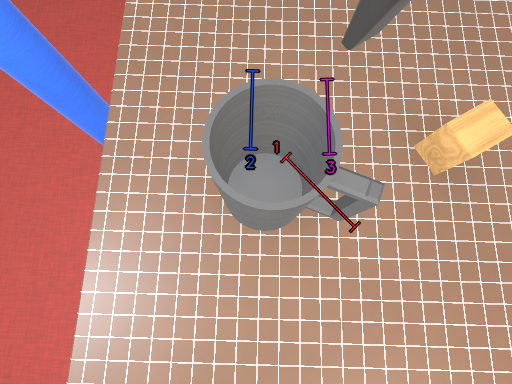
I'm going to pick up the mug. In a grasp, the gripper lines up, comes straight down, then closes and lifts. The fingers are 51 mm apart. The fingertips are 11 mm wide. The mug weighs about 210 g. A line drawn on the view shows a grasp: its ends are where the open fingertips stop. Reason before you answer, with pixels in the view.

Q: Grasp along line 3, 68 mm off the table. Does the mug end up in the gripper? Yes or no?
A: Open fingertips: (329, 153) and (326, 79)
Way in: a finger hits the mug at (338, 133).
Answer: No
